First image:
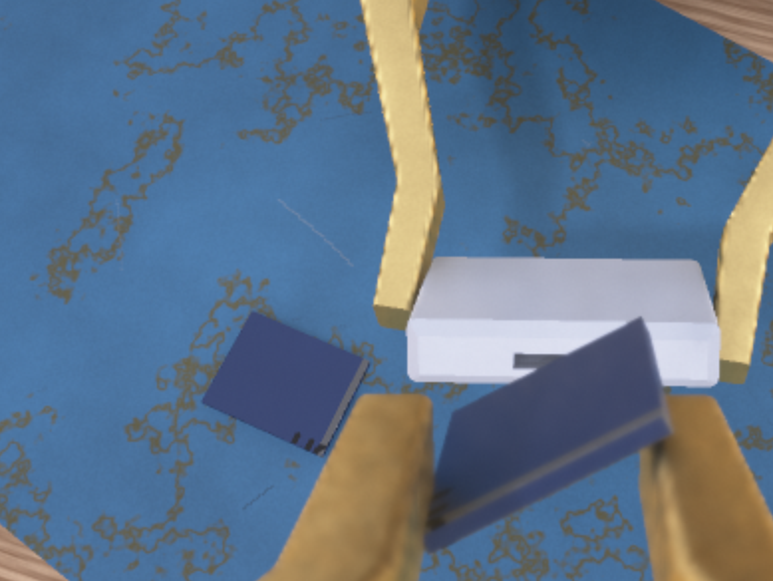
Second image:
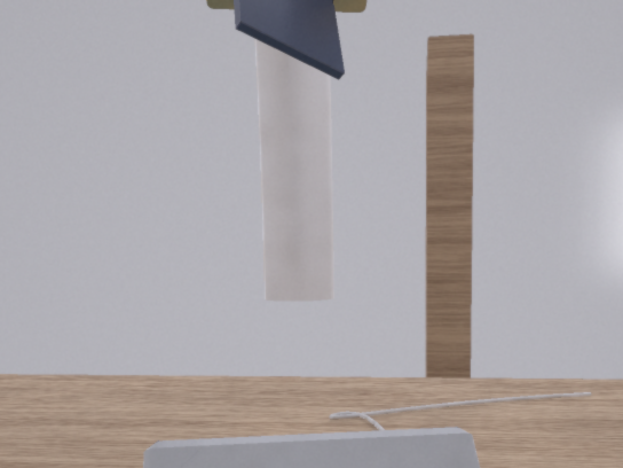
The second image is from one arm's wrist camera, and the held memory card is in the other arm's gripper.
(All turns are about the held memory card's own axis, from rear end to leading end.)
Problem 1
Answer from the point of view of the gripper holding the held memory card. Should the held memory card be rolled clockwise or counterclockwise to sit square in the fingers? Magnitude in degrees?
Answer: 28° clockwise
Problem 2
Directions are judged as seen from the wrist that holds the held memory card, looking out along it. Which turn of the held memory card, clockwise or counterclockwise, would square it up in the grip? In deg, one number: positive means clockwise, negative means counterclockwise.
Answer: 28
